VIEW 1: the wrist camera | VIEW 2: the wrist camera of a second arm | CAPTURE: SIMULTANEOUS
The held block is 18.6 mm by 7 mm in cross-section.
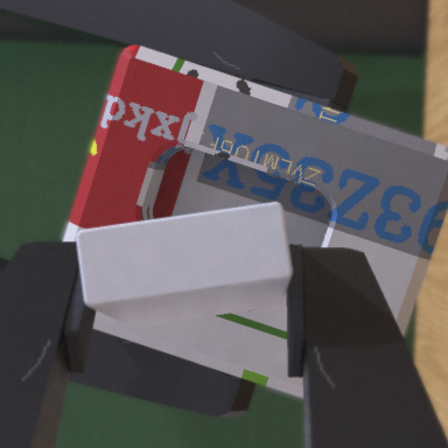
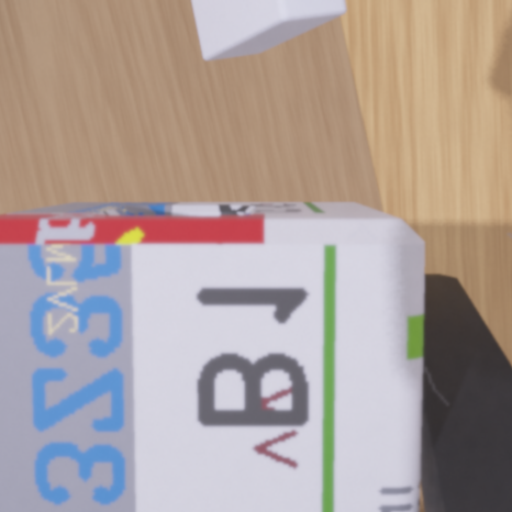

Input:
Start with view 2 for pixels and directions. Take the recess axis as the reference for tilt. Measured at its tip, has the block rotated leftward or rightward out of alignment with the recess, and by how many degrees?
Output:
Rightward, 11°

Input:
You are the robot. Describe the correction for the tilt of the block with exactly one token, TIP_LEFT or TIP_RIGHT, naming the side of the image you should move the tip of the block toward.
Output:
TIP_LEFT

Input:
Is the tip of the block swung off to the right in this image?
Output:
Yes.

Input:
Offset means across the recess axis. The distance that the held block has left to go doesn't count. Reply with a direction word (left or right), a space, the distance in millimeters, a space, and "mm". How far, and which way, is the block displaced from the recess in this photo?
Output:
right 9 mm

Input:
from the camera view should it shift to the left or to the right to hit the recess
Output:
to the left
